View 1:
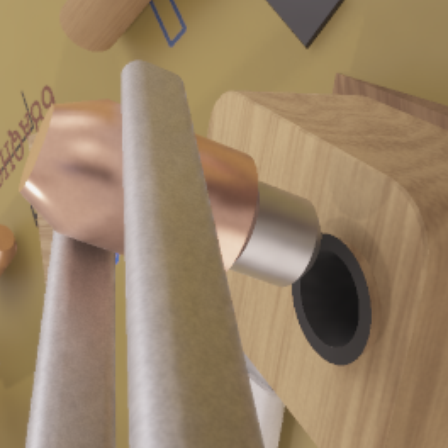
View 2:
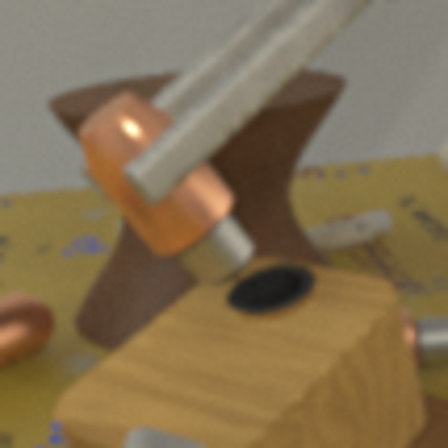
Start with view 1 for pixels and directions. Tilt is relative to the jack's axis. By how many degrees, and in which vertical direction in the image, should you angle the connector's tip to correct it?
20.8° up

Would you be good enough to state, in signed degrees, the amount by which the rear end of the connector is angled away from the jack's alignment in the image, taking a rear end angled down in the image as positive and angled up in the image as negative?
-20.8°

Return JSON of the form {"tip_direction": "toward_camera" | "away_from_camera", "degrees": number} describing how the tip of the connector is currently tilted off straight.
{"tip_direction": "toward_camera", "degrees": 2.0}

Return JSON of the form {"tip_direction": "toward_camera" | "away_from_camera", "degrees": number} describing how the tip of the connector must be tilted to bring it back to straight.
{"tip_direction": "away_from_camera", "degrees": 2.0}

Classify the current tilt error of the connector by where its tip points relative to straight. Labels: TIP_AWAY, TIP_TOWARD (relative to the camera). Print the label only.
TIP_TOWARD

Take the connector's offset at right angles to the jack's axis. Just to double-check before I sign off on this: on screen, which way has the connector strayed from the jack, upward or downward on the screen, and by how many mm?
Upward, 7.9 mm

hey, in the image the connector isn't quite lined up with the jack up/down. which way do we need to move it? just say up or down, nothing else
down

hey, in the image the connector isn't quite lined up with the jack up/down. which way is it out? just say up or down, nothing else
up
